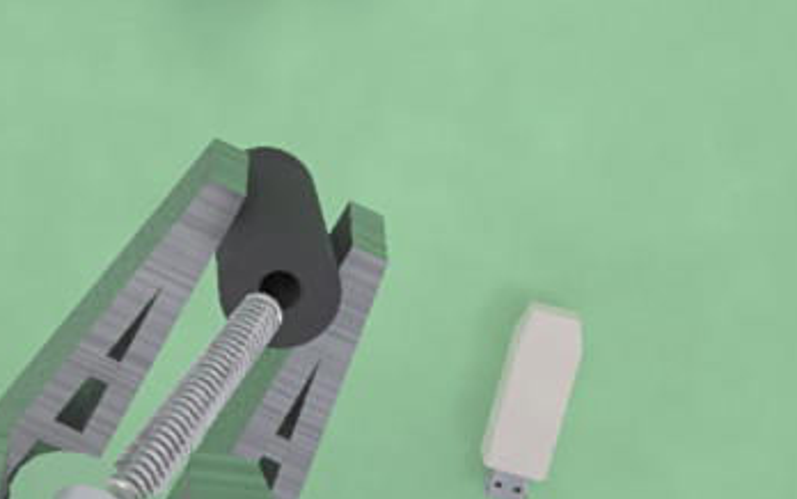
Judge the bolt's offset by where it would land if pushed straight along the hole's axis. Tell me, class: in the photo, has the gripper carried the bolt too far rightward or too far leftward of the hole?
It has carried it too far leftward.

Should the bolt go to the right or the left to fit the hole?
It should go to the right.

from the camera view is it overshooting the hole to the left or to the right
to the left

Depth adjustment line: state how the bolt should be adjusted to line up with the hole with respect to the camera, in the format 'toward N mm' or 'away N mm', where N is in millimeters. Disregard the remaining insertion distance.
away 10.0 mm

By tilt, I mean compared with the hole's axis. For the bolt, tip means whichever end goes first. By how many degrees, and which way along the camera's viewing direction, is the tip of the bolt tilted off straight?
3.7° away from the camera

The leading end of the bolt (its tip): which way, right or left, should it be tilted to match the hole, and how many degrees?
Left, 20.4°

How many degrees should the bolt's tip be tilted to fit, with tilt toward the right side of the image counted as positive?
-20.4°

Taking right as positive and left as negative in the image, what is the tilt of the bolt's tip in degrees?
20.4°
